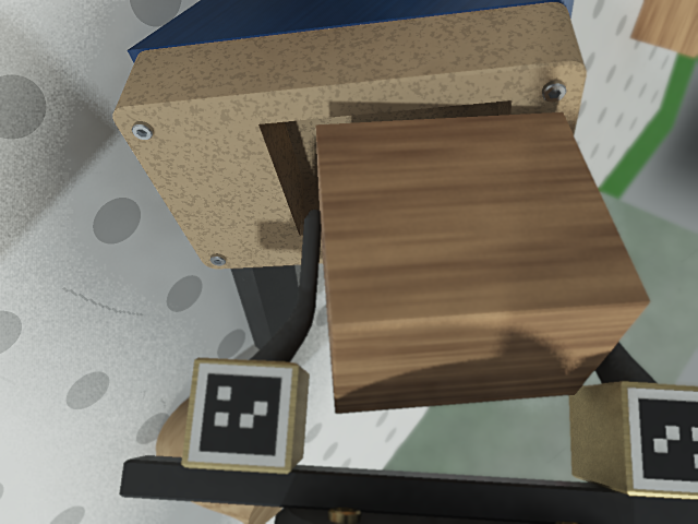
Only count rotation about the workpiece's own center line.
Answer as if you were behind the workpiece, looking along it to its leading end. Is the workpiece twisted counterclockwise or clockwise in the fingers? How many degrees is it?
0.0°
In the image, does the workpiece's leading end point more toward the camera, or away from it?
Away
